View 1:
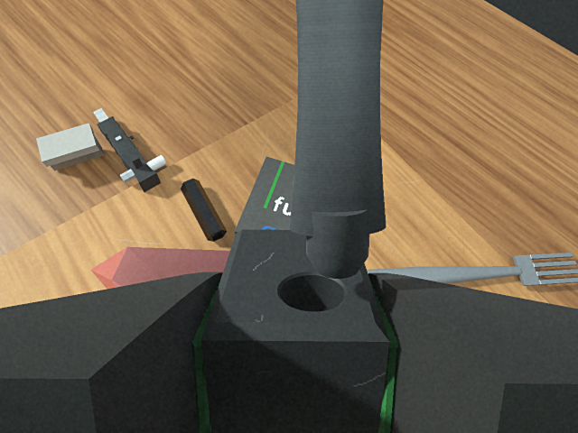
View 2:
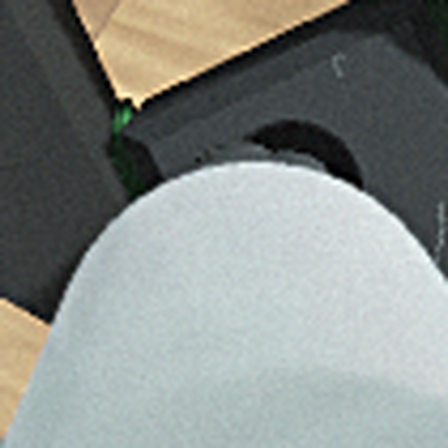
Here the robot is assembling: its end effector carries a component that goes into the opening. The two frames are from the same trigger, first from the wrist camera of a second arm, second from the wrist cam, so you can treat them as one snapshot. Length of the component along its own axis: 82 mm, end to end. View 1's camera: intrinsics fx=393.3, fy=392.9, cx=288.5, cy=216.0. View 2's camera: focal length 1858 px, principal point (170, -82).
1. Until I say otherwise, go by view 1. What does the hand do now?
Tilt the component's rear end 2° right, pivoting on its tip. Move the component 3.1 mm left and 1.3 mm farther from the camera. Then push it straight in.
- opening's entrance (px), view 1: (312, 290)
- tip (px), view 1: (337, 266)
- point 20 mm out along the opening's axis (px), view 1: (315, 141)
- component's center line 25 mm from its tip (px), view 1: (339, 50)
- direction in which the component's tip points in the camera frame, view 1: [0.04, 0.92, 0.39]
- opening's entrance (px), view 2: (291, 191)
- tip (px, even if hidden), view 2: (238, 199)
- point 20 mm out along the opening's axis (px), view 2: (294, 243)
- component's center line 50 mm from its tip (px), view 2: (258, 384)
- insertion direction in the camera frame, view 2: [0.06, 0.00, 1.00]
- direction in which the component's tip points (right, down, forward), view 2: [0.02, 0.02, 1.00]
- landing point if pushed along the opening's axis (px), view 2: (239, 189)
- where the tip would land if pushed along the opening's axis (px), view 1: (335, 297)
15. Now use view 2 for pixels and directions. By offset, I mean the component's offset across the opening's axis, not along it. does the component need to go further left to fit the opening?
no
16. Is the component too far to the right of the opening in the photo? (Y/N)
N
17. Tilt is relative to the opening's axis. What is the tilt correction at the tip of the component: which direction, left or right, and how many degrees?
Right, 2°
